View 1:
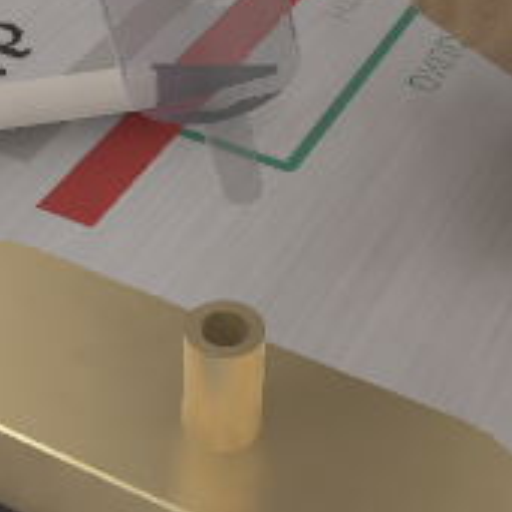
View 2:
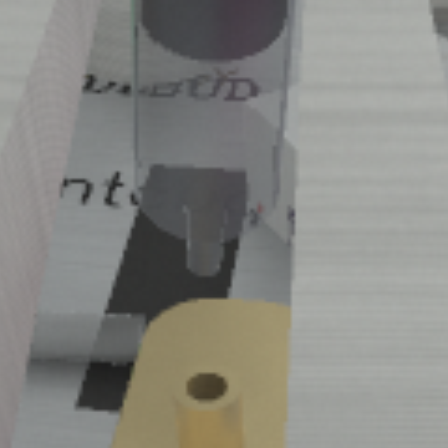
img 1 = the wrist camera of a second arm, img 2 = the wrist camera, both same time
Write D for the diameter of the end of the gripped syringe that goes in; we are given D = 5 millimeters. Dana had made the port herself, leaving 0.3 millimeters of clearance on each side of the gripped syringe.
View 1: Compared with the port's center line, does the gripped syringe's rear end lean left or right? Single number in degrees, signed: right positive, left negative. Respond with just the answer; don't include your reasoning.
-13

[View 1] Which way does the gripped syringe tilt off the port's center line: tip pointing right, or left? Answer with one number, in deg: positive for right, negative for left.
13

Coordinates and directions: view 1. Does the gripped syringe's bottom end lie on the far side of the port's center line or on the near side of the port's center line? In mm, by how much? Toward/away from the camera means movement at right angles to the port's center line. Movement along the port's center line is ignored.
1.3 mm to the near side

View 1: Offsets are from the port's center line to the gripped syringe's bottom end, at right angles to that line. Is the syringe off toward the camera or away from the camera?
toward the camera

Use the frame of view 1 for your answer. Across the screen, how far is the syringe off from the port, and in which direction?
1.5 mm to the right

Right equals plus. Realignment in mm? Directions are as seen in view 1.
-1.5 mm
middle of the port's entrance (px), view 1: (224, 328)
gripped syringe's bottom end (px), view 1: (243, 192)
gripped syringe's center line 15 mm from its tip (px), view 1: (213, 72)
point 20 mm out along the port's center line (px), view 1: (229, 188)
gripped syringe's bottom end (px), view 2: (204, 264)
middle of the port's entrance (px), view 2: (206, 386)
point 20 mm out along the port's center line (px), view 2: (198, 277)
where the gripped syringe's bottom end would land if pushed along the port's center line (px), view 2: (212, 377)
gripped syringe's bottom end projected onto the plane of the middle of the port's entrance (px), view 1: (237, 338)

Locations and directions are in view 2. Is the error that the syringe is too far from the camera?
Yes

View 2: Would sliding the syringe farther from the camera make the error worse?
Yes
